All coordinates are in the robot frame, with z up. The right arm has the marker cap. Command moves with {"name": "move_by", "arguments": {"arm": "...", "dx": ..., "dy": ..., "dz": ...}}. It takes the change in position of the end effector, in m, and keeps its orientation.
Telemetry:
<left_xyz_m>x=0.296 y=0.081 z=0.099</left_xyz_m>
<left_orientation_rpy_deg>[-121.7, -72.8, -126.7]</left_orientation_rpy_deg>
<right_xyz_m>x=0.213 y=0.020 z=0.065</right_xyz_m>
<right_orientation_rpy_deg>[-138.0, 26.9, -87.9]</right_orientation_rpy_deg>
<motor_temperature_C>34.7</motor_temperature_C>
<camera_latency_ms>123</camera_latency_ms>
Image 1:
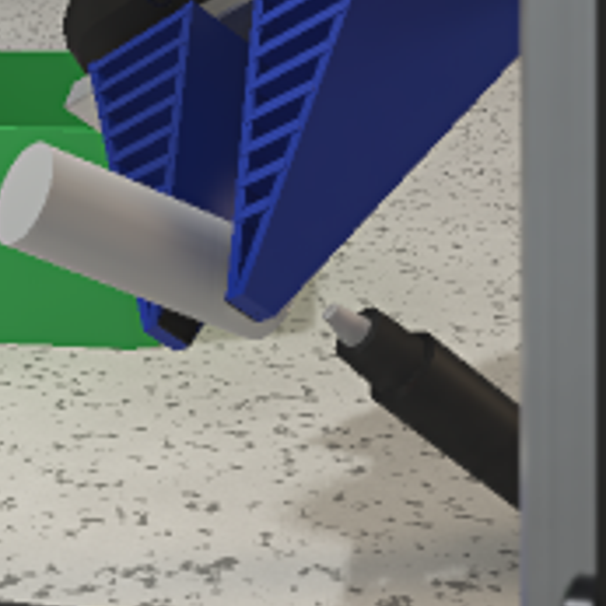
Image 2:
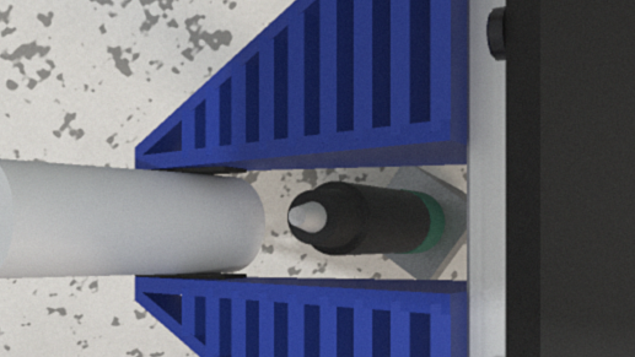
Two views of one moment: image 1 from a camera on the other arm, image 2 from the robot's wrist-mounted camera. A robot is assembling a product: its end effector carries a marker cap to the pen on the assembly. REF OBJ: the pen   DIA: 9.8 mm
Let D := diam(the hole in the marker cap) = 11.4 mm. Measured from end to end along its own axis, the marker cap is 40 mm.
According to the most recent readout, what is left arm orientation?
[-121.7, -72.8, -126.7]

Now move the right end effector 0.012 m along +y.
{"name": "move_by", "arguments": {"arm": "right", "dx": 0.000, "dy": 0.012, "dz": 0.000}}
